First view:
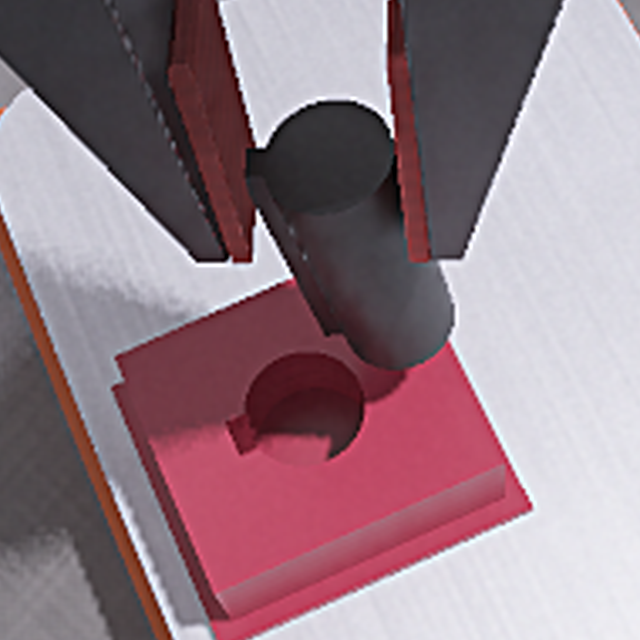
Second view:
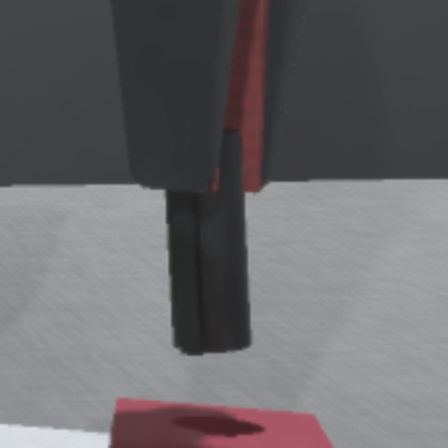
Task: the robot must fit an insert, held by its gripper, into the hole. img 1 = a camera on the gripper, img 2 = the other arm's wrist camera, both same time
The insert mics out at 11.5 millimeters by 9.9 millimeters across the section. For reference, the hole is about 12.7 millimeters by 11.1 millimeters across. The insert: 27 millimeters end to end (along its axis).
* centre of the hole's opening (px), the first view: (304, 408)
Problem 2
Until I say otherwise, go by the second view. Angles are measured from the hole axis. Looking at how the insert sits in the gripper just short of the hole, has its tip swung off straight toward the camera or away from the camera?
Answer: Its tip has swung 6° away from the camera.
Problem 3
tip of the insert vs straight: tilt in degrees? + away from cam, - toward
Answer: +6°
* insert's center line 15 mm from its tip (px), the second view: (206, 228)
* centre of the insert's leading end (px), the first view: (399, 318)
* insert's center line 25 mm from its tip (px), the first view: (334, 172)
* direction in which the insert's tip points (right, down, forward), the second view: [0.06, 1.00, 0.06]
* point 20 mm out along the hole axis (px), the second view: (225, 260)
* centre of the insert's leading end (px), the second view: (212, 344)
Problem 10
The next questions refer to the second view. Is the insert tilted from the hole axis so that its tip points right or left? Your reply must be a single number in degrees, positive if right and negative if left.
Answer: +5
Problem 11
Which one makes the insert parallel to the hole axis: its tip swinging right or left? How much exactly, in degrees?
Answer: left, 5°
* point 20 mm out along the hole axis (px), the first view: (276, 320)
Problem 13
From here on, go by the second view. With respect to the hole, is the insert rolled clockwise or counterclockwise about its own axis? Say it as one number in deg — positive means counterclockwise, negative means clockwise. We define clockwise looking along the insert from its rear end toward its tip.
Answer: -25
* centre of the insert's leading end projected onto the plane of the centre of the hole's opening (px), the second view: (209, 410)
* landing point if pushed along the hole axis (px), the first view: (404, 355)
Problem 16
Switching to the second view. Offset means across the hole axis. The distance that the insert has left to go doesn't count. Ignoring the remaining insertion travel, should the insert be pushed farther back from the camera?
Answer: No.
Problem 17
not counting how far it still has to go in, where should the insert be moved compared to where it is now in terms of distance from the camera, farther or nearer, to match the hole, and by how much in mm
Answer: nearer, 10.3 mm
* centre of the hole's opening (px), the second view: (218, 425)
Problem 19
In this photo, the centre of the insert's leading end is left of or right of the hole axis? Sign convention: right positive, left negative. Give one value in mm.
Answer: -1.2
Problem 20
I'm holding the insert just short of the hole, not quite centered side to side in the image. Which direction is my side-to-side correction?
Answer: Rightward.
